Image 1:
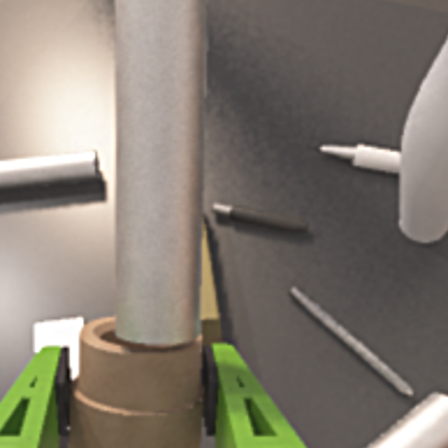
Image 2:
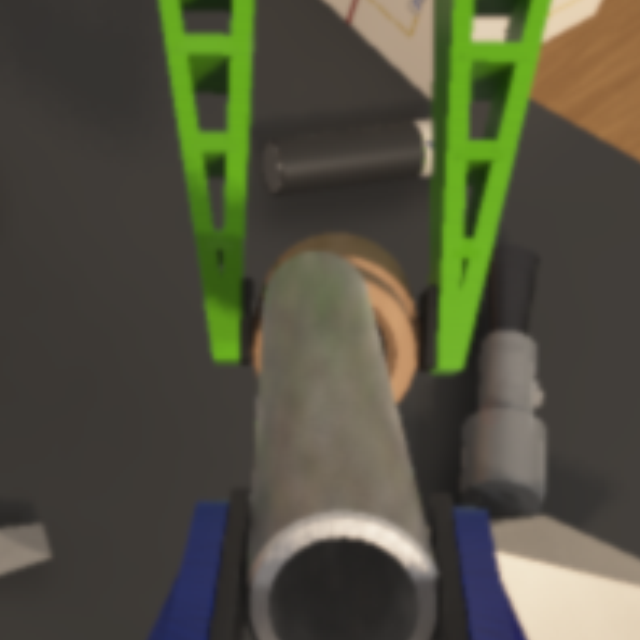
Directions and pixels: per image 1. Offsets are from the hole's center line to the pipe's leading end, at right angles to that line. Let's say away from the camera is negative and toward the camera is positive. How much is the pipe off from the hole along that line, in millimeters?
+9.2 mm

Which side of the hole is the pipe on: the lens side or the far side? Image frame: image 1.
the lens side

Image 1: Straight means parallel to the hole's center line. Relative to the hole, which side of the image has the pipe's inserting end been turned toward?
Right

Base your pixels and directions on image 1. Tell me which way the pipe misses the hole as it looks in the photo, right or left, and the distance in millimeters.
Right, 3.7 millimeters

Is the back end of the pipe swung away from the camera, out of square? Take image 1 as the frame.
Yes
